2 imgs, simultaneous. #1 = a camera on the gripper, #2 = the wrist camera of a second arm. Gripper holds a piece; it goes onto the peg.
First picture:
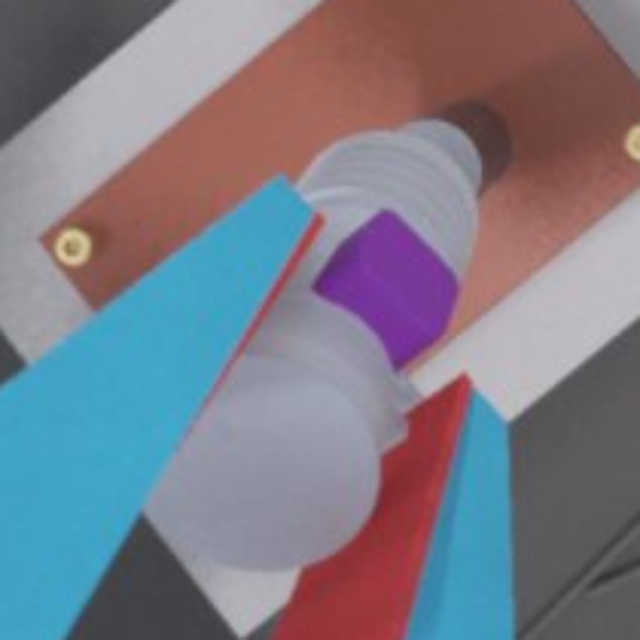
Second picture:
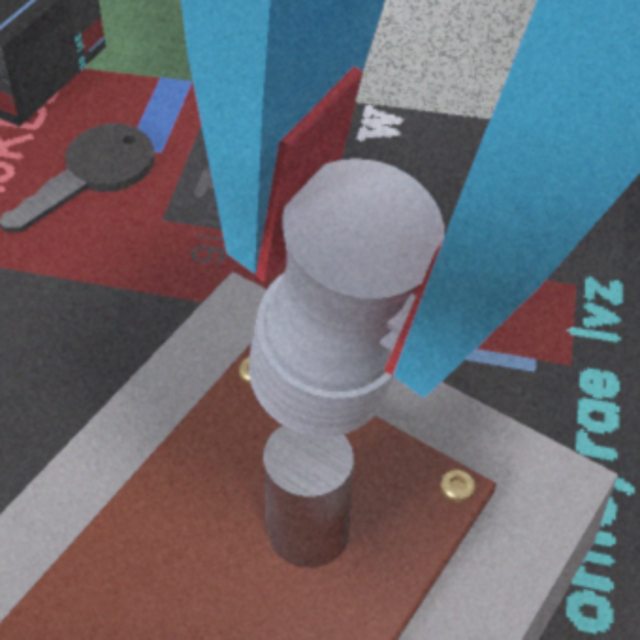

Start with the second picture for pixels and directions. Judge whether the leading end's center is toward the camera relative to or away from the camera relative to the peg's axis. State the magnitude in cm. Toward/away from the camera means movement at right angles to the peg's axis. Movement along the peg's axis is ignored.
0.0 cm
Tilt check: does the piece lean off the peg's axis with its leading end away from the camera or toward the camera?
away
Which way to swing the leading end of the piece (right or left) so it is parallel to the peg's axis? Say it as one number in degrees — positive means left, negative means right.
-7
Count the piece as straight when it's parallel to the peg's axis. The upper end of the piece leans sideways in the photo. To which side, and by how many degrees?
Right, 7°
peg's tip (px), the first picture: (429, 172)
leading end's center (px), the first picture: (387, 215)
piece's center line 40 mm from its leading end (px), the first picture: (273, 431)
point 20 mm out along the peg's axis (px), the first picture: (388, 200)
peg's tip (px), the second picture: (308, 456)
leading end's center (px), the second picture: (318, 370)
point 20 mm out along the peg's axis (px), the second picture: (308, 387)
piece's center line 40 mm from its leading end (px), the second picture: (358, 243)
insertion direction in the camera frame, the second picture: [0.07, 0.71, 0.70]
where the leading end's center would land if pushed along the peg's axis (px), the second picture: (317, 458)
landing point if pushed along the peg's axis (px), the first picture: (439, 177)
